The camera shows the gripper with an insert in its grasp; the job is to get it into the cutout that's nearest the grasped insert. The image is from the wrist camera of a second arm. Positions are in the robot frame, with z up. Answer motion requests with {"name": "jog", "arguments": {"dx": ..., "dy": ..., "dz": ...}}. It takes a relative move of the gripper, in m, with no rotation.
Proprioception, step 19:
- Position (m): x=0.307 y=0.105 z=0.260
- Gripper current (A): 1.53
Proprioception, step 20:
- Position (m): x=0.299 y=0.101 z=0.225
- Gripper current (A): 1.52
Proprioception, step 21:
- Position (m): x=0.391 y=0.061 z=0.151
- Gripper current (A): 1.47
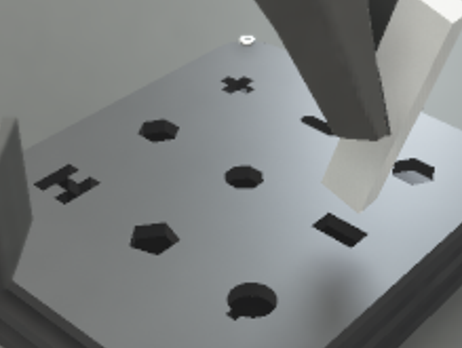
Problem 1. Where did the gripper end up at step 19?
x=0.307 y=0.105 z=0.260
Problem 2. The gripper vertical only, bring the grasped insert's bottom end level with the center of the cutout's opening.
{"name": "jog", "arguments": {"dx": 0.000, "dy": 0.000, "dz": -0.013}}
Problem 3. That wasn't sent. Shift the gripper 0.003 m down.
{"name": "jog", "arguments": {"dx": 0.000, "dy": 0.000, "dz": -0.003}}
